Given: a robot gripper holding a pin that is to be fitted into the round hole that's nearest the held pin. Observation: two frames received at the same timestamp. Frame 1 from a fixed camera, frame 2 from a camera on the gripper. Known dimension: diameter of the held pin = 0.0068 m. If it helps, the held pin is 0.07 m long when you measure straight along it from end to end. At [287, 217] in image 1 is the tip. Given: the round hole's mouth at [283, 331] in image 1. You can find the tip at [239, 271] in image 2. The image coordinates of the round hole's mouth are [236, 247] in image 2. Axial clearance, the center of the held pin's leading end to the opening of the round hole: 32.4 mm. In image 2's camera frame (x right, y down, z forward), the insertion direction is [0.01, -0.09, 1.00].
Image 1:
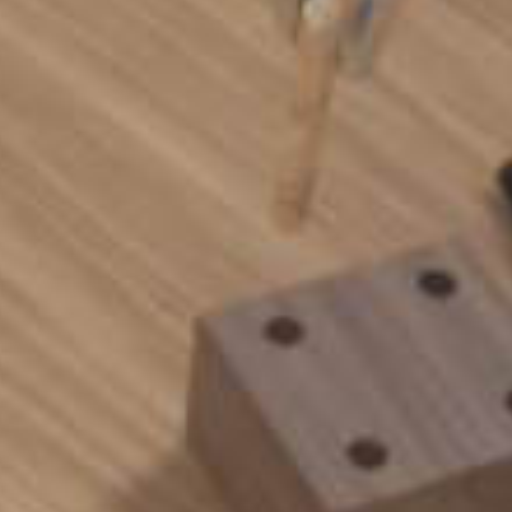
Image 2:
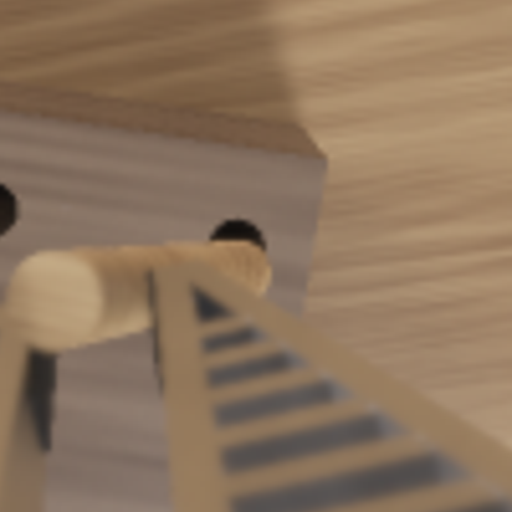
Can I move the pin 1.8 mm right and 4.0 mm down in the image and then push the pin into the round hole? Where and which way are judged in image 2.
Not yet. Tilt the pin's back end 14° right and 10° down in the image, pivoting on its tip. Then make that move, and guide it straight in.
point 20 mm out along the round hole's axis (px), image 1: [293, 253]
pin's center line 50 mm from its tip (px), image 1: [312, 74]
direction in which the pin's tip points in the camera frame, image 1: [-0.02, 0.52, 0.86]
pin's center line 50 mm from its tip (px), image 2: [126, 289]
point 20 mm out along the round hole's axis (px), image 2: [247, 282]
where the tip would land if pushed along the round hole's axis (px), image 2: [222, 216]
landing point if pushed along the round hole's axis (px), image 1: [271, 345]
